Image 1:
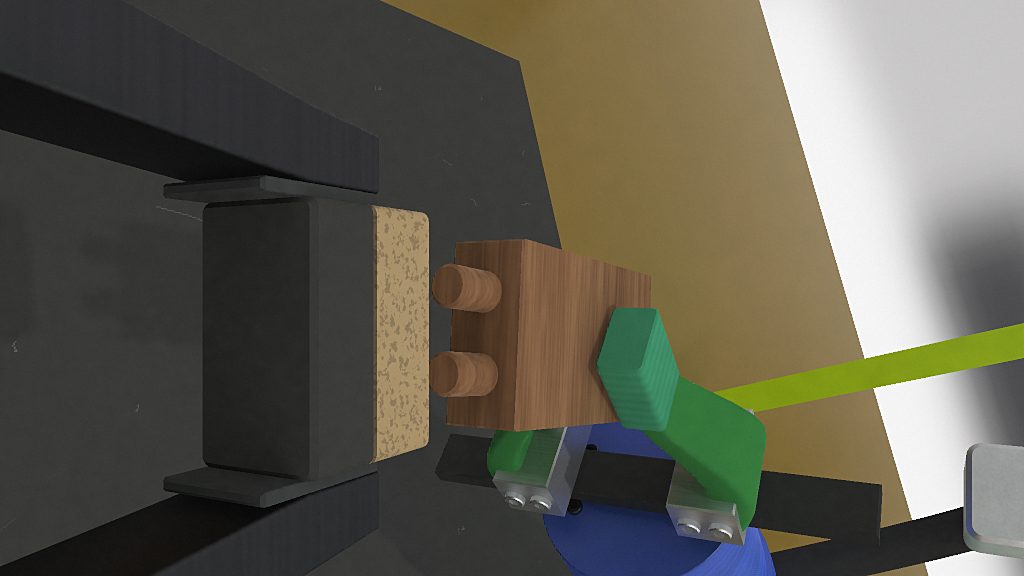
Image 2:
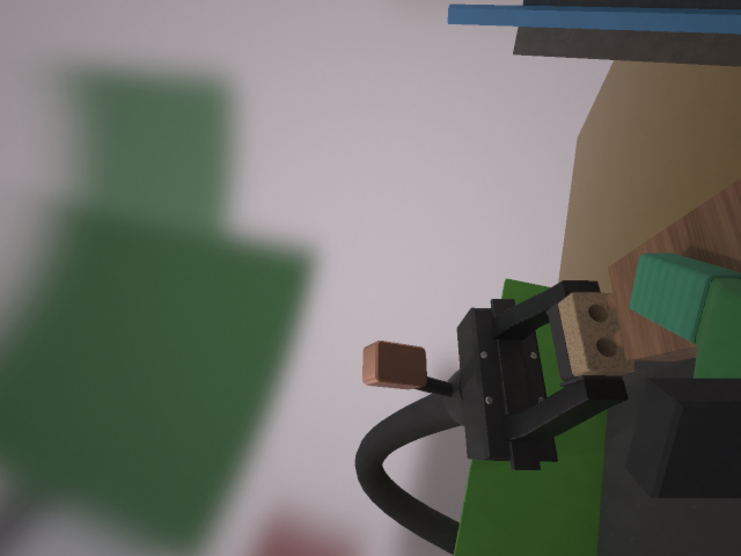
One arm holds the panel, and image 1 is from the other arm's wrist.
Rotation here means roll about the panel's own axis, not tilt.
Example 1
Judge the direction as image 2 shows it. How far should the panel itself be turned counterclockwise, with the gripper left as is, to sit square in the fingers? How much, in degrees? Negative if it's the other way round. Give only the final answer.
1
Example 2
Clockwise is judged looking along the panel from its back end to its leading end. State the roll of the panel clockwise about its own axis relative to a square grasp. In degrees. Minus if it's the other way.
1
